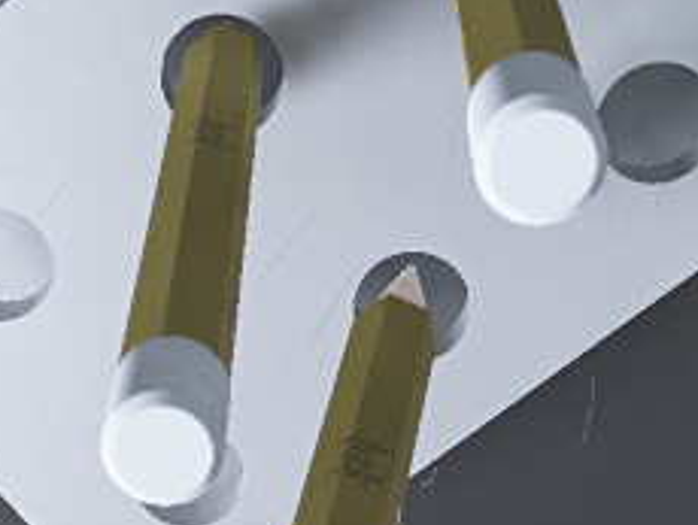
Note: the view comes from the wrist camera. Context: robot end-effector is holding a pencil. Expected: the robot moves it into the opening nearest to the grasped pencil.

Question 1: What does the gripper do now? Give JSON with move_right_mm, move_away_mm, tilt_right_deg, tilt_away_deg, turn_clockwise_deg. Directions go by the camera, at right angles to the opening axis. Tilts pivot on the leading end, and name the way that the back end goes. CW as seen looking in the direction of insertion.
{"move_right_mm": -0.3, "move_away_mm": 9.5, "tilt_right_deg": 7, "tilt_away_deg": 0, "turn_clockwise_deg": 0}
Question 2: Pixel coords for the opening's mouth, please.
(412,308)
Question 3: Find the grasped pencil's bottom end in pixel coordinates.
(411,269)
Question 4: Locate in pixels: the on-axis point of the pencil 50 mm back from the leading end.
(368,438)
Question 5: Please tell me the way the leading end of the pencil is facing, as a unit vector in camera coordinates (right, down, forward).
[0.14, -0.53, 0.83]
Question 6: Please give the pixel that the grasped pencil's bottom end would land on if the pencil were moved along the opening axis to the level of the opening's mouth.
(409,236)
